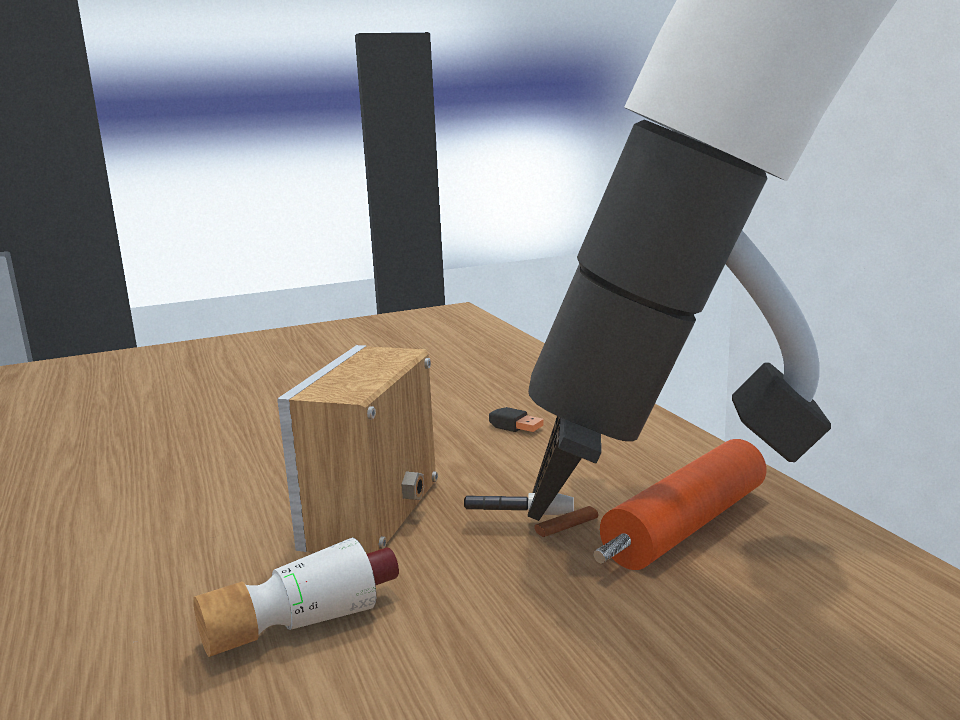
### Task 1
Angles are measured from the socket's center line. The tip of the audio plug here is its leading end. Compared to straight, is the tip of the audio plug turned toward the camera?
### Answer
Yes

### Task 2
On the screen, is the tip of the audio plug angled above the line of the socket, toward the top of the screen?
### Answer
No

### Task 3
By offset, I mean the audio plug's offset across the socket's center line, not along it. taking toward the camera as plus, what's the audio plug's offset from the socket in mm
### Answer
-2.4 mm

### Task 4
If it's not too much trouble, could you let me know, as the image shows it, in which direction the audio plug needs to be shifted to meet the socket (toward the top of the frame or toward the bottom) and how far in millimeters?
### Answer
Toward the top of the frame, 5.2 mm

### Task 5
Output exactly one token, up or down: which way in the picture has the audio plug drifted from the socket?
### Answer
down

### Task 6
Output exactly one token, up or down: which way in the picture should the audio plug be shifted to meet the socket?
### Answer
up
